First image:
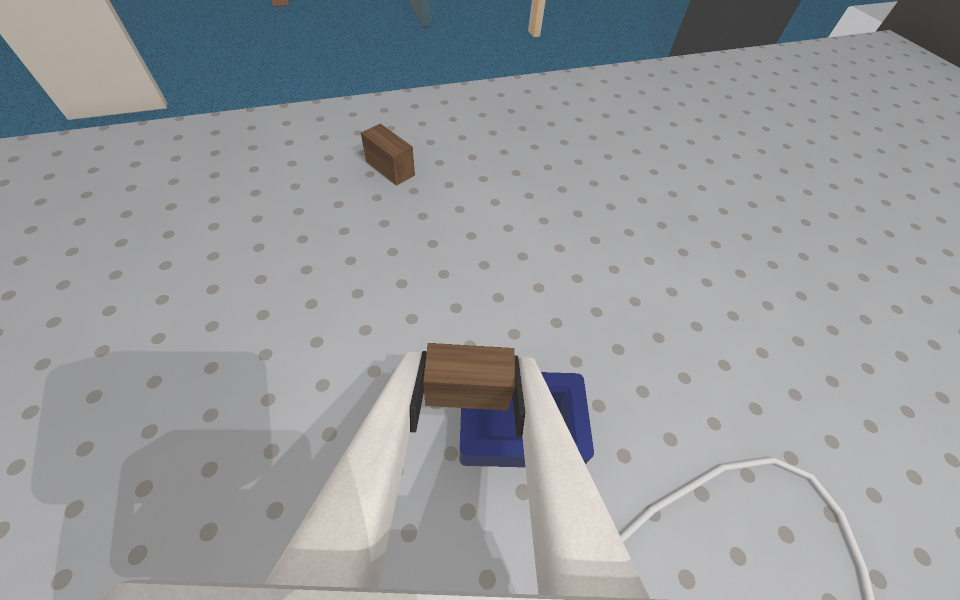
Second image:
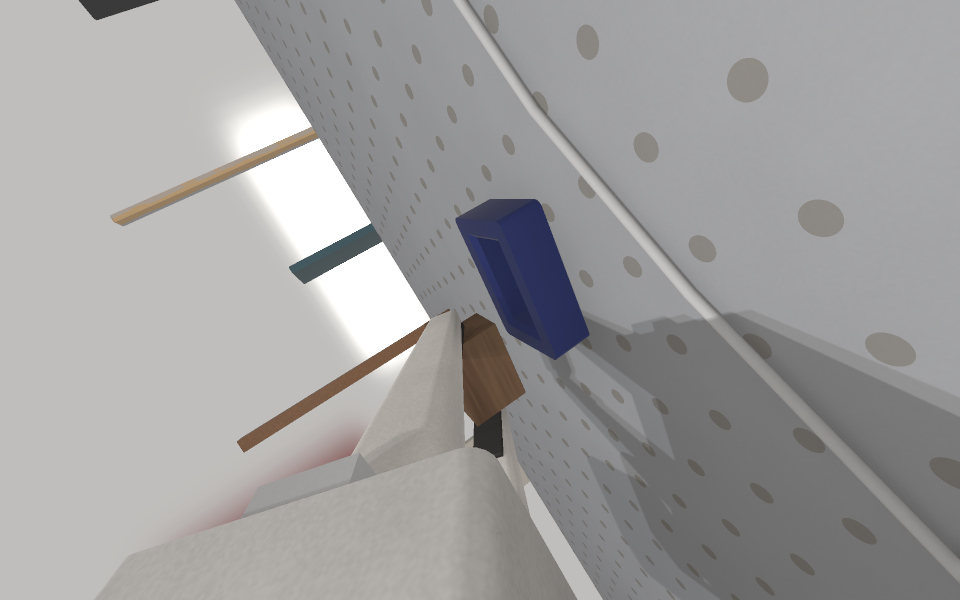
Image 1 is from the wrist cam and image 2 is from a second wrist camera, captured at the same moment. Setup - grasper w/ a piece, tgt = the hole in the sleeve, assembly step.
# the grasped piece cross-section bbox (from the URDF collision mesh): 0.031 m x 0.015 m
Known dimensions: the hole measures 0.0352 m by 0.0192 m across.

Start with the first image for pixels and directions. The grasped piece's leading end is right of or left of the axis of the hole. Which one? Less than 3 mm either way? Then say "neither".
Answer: Left

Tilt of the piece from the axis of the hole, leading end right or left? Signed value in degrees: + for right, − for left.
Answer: -1

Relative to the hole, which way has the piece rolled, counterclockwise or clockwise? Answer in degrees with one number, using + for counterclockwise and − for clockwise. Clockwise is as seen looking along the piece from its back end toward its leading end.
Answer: -1

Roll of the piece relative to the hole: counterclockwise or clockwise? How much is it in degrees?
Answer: Clockwise, 1°
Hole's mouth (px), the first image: (525, 411)
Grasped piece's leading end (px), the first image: (467, 389)
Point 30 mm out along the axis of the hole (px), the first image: (537, 379)
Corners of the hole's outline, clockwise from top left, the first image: (481, 387), (566, 390), (571, 437), (481, 434)
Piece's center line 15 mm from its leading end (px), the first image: (469, 372)
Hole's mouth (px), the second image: (503, 287)
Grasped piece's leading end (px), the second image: (501, 352)
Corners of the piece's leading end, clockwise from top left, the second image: (476, 312), (495, 323), (526, 392), (506, 377)
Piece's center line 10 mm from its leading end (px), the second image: (479, 367)
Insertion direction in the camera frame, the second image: [0.81, -0.51, 0.27]
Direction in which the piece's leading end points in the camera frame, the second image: [0.82, -0.50, 0.28]
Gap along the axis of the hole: 9.8 mm
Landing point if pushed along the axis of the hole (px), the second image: (522, 338)
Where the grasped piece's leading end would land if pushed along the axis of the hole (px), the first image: (466, 399)

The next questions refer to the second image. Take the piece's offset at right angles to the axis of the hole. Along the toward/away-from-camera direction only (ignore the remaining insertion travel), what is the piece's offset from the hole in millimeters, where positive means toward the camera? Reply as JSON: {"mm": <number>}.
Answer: {"mm": -14.8}

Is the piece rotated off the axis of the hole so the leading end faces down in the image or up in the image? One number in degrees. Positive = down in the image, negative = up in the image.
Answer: +1
